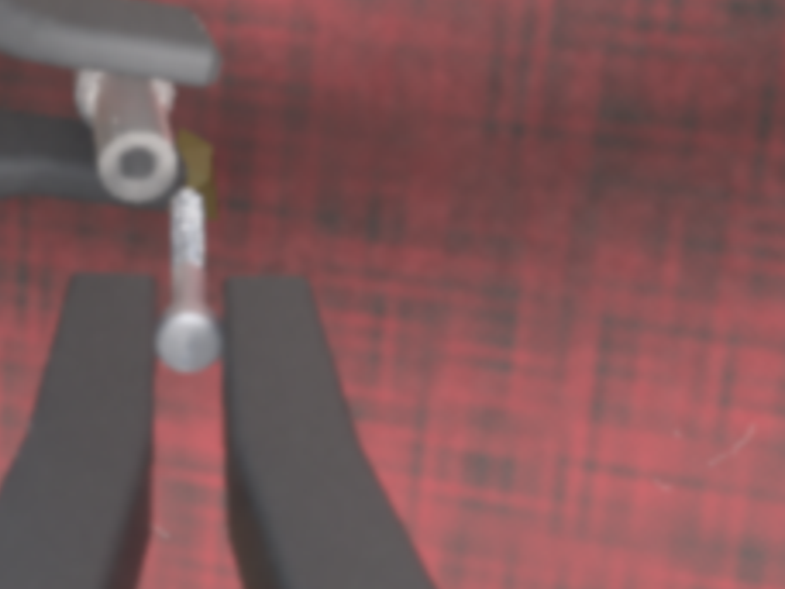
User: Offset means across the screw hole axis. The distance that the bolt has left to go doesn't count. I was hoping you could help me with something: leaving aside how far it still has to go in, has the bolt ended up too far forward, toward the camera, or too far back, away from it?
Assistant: back
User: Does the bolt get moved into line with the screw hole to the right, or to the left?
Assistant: left
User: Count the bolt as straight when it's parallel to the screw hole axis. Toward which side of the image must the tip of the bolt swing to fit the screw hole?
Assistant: Left
